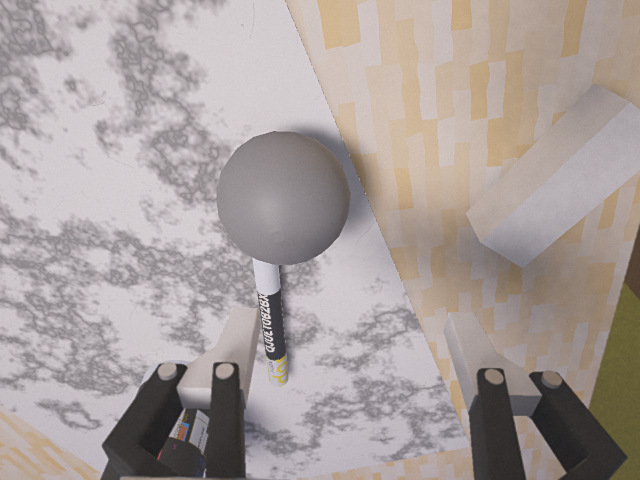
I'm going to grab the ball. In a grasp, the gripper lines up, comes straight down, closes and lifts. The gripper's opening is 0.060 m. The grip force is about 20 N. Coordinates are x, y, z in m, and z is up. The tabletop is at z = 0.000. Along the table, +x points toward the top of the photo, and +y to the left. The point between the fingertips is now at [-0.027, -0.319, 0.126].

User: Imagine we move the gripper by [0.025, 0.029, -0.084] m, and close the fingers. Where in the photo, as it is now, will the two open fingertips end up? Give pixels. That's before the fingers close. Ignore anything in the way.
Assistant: [217, 144] and [349, 146]

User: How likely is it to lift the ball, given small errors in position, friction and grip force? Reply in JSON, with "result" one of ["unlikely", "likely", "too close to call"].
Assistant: {"result": "unlikely"}

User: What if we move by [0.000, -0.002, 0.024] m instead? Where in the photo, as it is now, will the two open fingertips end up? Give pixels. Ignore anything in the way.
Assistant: [254, 381] and [471, 386]

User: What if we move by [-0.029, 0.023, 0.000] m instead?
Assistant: [203, 373] and [368, 377]
